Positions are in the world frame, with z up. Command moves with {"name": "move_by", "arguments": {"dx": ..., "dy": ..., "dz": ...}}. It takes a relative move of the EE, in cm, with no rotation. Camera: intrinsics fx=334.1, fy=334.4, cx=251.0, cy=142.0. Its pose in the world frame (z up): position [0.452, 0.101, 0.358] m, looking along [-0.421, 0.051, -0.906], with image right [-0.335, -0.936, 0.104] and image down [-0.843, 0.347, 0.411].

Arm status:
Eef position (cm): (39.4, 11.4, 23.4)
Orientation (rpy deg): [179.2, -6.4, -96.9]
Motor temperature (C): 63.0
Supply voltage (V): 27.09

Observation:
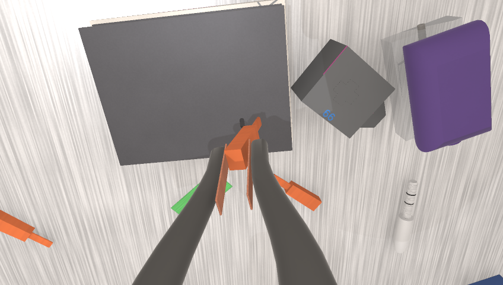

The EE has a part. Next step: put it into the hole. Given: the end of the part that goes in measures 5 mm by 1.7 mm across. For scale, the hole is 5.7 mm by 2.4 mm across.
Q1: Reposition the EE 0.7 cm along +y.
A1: {"name": "move_by", "arguments": {"dx": 0.0, "dy": 0.7, "dz": 0.0}}
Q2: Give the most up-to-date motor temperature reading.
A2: 63.0 C
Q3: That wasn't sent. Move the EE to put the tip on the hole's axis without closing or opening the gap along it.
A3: {"name": "move_by", "arguments": {"dx": -0.2, "dy": 1.0, "dz": -0.1}}
